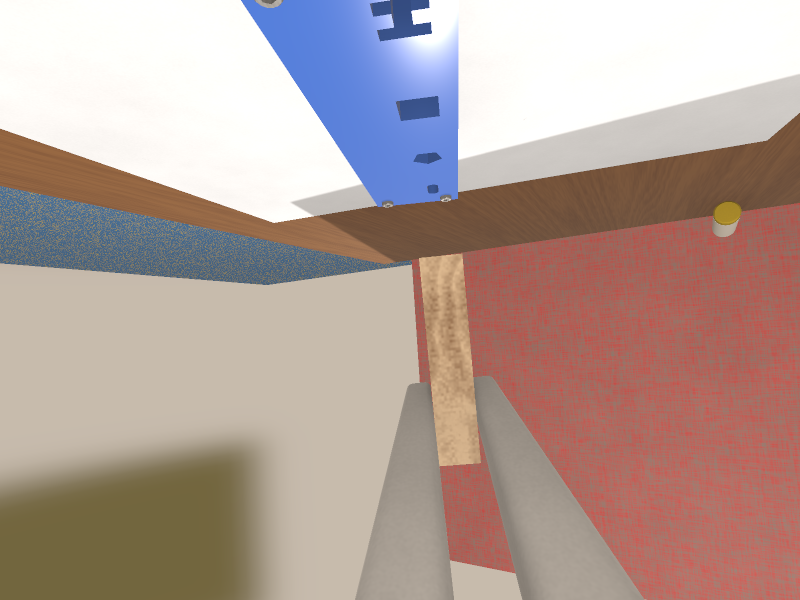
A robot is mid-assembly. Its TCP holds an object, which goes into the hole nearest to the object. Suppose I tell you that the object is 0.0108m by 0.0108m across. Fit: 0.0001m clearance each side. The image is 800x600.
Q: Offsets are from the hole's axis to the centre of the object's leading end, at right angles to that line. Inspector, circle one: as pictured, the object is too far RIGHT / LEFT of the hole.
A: Right
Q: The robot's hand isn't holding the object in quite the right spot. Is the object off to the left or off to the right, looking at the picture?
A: It's off to the right.
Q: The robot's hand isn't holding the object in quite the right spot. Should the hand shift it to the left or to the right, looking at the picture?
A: It should shift it to the left.
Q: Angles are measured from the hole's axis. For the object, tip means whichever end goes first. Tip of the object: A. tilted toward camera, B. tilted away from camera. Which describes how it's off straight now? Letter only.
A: A
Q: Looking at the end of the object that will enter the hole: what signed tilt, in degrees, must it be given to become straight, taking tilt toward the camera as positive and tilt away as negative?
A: -8.0°
